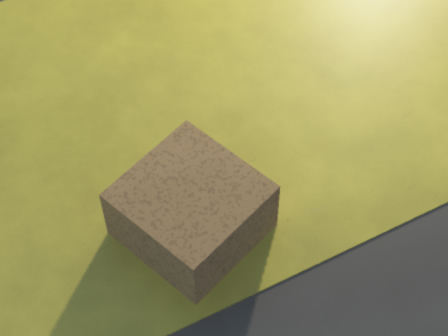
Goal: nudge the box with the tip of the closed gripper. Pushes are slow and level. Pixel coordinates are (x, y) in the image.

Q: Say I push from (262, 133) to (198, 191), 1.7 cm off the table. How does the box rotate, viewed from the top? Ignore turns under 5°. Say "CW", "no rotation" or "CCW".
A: CCW
